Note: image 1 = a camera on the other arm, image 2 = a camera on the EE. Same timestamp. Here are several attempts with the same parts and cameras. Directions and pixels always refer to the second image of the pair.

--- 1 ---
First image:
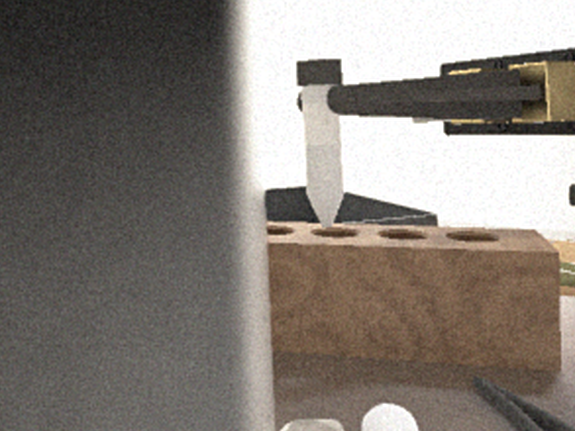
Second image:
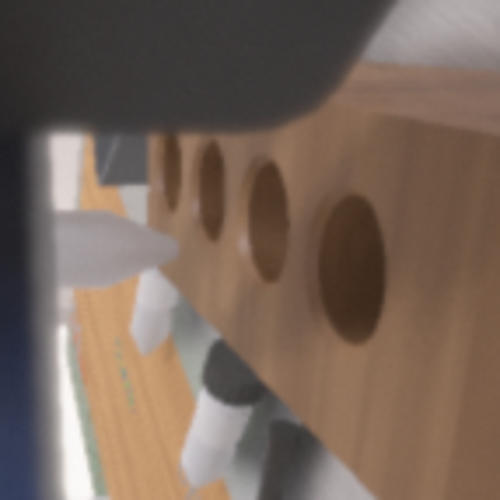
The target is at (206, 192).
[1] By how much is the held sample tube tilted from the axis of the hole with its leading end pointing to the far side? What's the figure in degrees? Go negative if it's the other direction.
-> -1
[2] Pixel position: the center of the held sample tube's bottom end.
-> (175, 249)

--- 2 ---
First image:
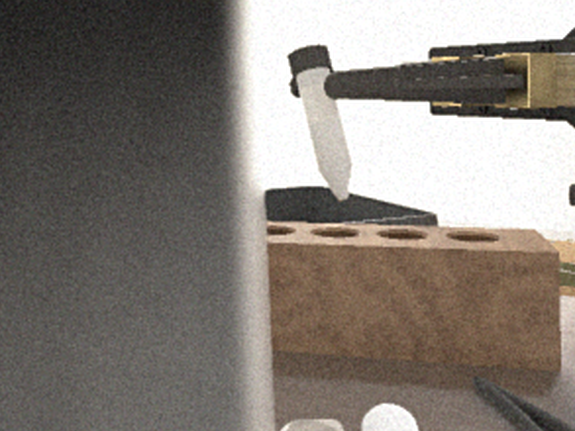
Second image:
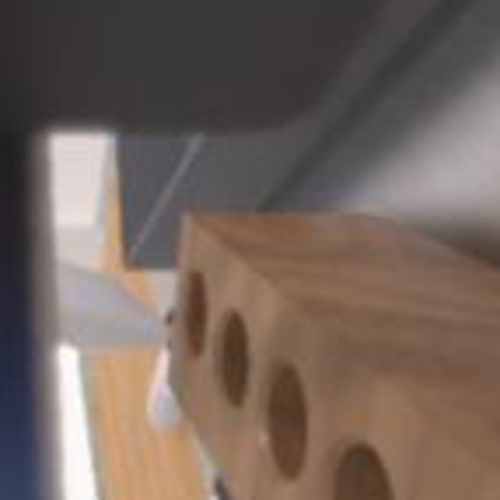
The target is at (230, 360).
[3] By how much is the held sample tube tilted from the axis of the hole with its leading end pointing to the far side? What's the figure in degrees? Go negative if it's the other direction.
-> -7
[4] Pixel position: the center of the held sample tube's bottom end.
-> (168, 337)

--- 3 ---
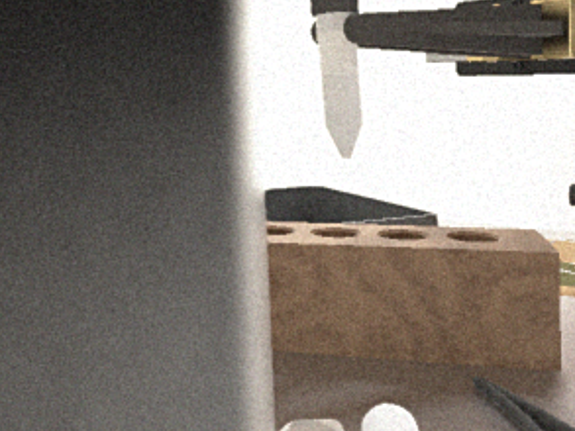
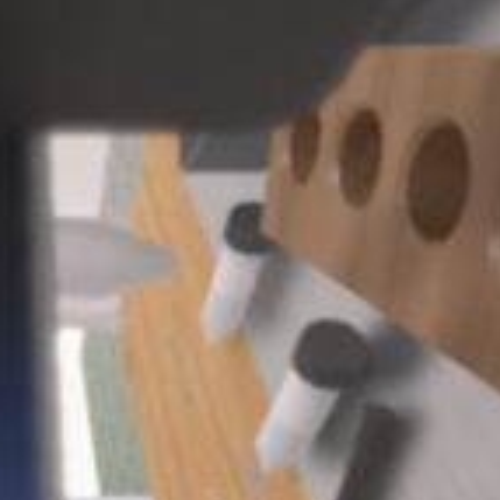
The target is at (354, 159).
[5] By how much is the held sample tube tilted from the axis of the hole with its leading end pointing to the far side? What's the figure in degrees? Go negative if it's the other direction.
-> -3
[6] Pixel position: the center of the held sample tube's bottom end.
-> (177, 263)

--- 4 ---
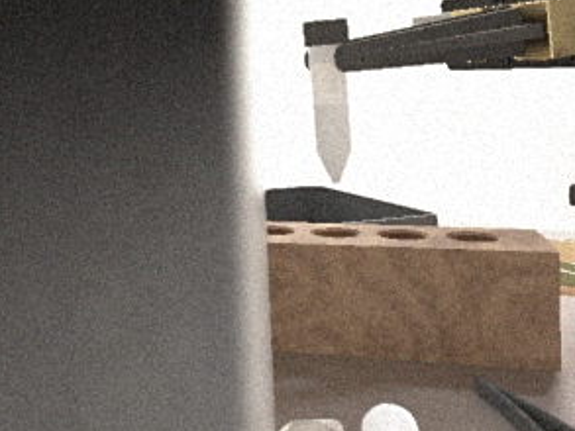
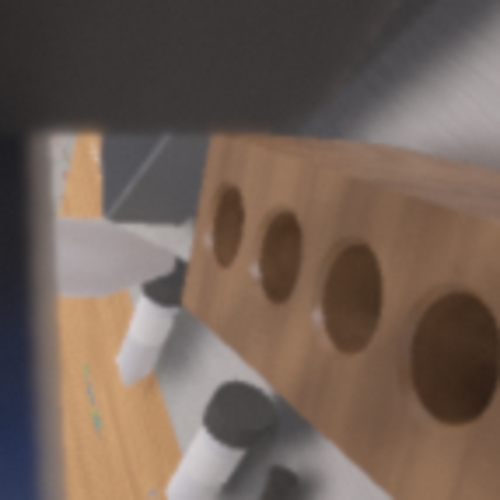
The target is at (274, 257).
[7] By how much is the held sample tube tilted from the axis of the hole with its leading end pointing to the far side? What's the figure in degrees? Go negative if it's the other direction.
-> -3
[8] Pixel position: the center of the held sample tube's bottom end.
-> (171, 262)
